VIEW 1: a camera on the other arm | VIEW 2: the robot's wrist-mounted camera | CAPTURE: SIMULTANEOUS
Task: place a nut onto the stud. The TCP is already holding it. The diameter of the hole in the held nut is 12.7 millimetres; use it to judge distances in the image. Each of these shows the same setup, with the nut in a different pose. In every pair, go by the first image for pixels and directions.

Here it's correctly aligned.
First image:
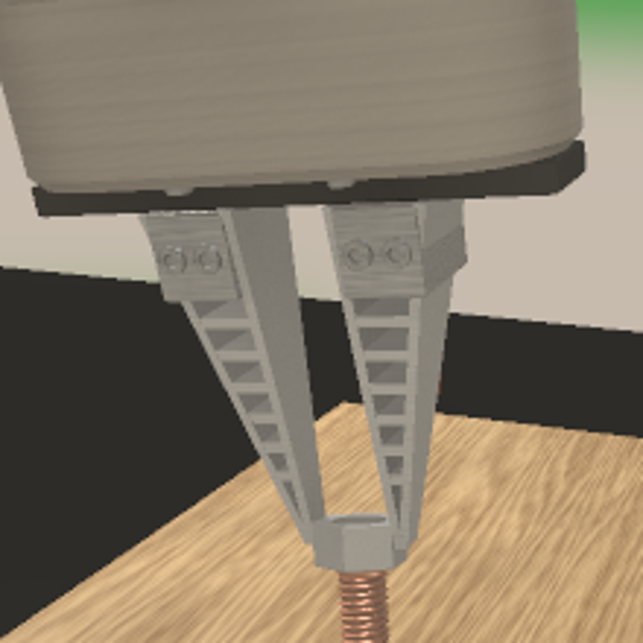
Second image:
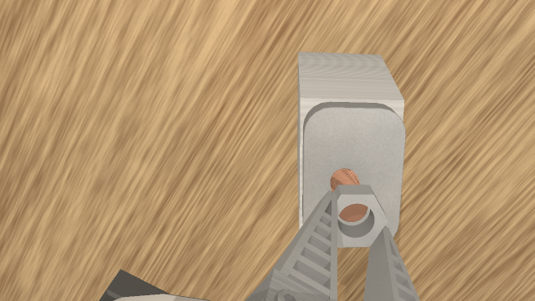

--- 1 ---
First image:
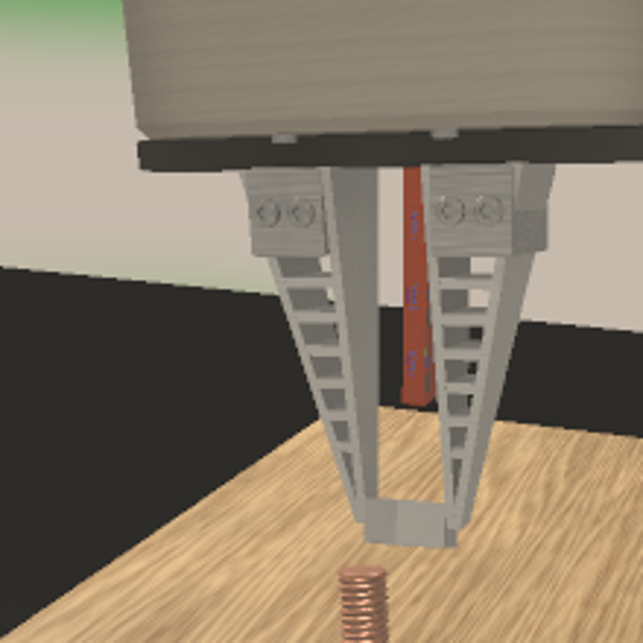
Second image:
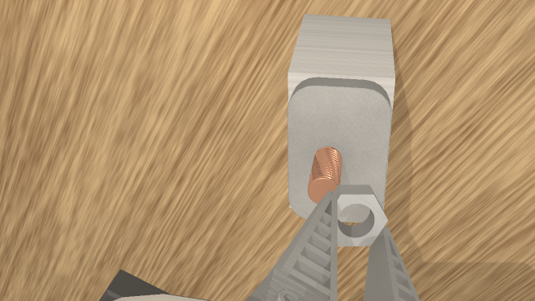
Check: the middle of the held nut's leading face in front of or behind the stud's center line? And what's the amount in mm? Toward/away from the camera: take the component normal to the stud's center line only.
in front, 1 mm
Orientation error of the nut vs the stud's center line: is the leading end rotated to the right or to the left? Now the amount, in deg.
left, 6°
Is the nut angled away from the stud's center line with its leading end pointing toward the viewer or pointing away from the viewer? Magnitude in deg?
toward, 9°
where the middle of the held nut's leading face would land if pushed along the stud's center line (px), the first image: x=411, y=569

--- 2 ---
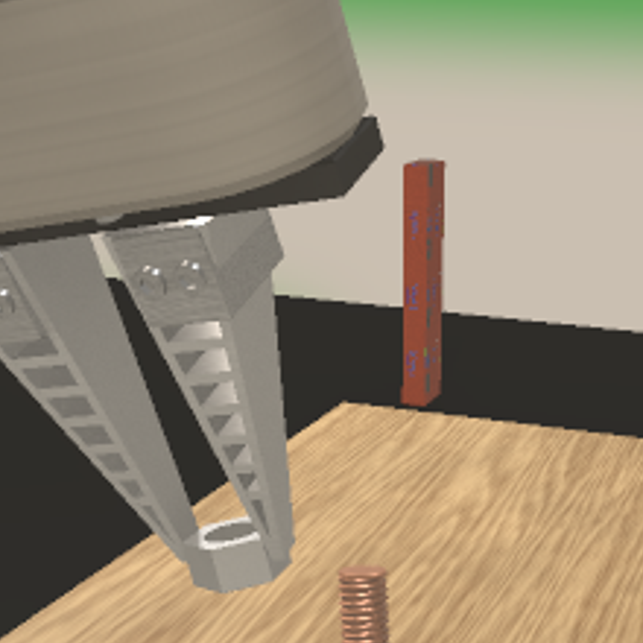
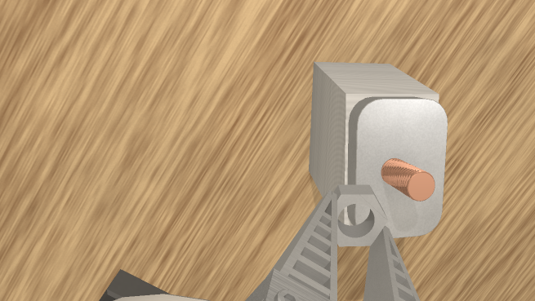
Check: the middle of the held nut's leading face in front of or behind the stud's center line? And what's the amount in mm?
in front, 10 mm
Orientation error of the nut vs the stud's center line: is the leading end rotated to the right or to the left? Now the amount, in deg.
right, 9°
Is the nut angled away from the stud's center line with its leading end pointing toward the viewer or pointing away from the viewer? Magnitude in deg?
away, 7°
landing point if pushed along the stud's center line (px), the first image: x=244, y=583

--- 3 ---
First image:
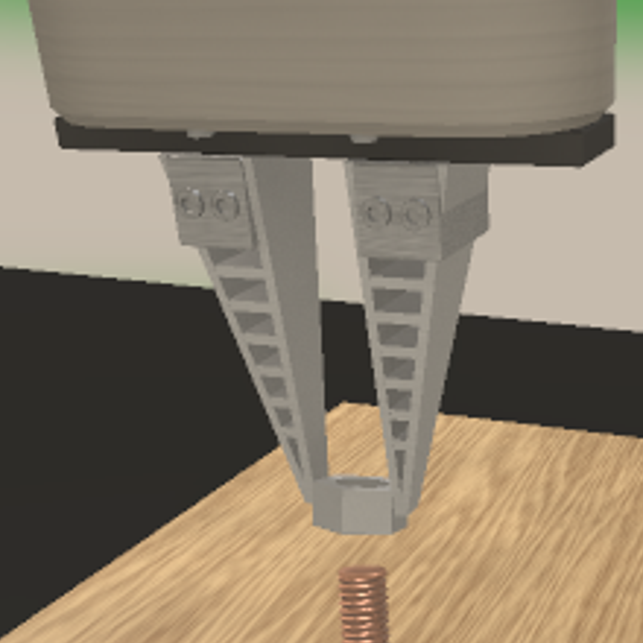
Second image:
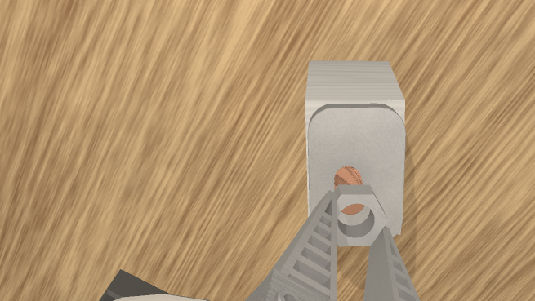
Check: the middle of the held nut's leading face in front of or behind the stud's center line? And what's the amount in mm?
0 mm
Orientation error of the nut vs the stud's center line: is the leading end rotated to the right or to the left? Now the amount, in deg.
left, 4°
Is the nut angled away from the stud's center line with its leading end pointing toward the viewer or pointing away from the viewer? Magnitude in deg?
away, 2°
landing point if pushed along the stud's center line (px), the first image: x=362, y=569

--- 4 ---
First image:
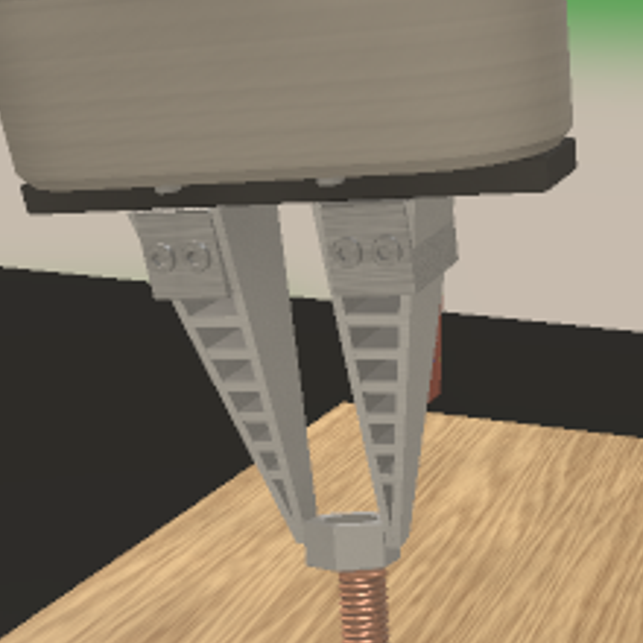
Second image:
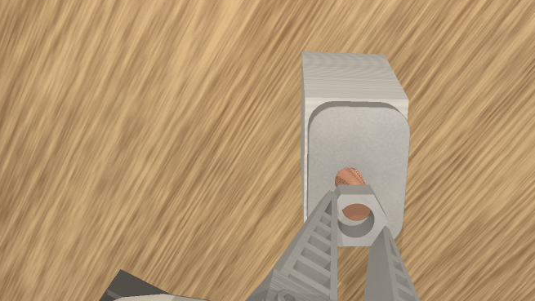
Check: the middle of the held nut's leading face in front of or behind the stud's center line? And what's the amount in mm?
in front, 1 mm
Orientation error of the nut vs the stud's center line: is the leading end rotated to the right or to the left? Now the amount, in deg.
right, 1°
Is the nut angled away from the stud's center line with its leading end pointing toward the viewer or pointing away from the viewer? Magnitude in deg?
0°
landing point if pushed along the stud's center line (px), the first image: x=354, y=570
